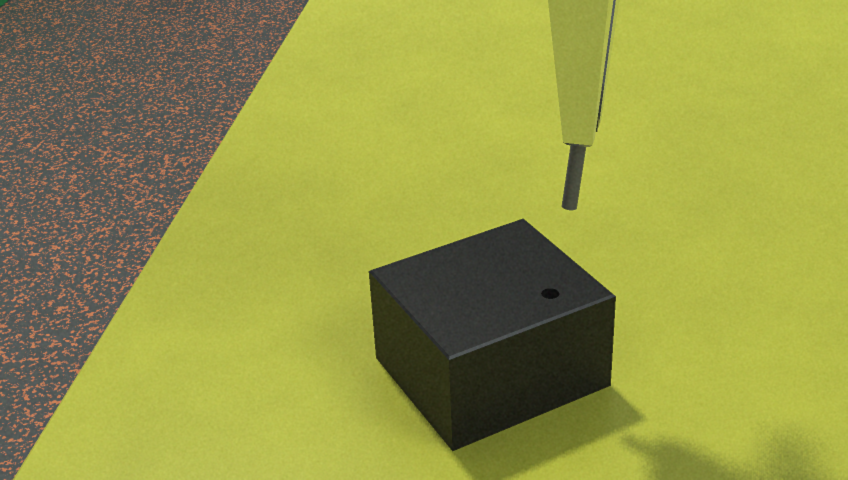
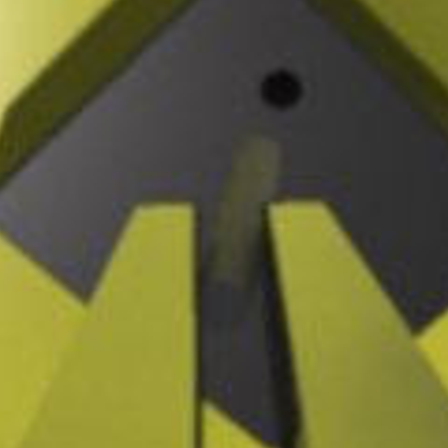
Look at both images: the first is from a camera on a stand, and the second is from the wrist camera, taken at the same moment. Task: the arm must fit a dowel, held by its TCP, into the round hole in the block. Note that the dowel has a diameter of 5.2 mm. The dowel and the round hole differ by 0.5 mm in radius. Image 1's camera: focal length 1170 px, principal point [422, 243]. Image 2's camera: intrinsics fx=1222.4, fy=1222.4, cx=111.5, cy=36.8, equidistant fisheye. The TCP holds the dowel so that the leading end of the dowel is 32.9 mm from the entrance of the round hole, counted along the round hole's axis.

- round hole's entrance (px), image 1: [550, 293]
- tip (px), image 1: [569, 207]
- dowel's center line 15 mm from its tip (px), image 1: [575, 165]
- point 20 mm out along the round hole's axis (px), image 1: [551, 245]
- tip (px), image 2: [258, 157]
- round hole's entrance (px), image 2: [281, 89]
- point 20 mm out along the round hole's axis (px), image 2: [293, 147]
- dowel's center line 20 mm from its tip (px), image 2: [242, 224]
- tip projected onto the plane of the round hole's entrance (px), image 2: [244, 58]
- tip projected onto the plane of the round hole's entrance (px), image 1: [566, 286]
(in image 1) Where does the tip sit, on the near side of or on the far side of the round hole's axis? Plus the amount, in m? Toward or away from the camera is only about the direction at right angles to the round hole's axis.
far side, 0.004 m
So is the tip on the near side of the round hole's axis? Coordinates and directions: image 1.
no
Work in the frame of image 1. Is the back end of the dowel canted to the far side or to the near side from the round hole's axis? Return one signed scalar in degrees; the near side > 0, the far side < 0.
-7
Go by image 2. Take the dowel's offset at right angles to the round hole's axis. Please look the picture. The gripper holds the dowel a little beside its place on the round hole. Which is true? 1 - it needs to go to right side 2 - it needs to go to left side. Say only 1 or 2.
1
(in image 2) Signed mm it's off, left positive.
4 mm
